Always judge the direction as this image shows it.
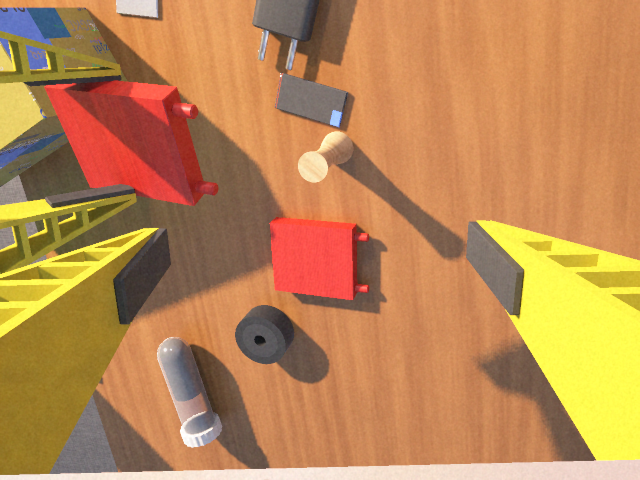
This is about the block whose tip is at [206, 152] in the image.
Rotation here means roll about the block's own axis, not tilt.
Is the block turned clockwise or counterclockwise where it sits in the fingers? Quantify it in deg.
counterclockwise, 20 degrees

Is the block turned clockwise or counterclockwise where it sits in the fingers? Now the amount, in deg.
counterclockwise, 20 degrees
